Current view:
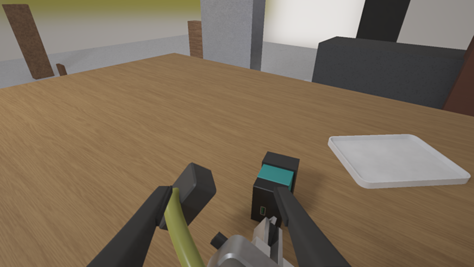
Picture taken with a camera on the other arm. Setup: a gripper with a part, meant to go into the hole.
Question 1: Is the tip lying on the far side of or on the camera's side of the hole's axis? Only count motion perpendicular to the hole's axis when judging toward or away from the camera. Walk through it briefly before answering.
Tip at (272, 219), hole at (262, 210)
Gap along the axis ≈ 8.6 mm
Pushed straight in, it lands at (274, 213)
Its miss has a component of 2.1 px towards the camera
Scale that way ≈ 0.57 px/mm
Offset = 2.1 / 0.57 = 3.7 mm
=> Camera's side
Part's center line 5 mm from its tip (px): (271, 222)
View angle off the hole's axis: 49°
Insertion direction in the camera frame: [0.38, -0.46, 0.80]
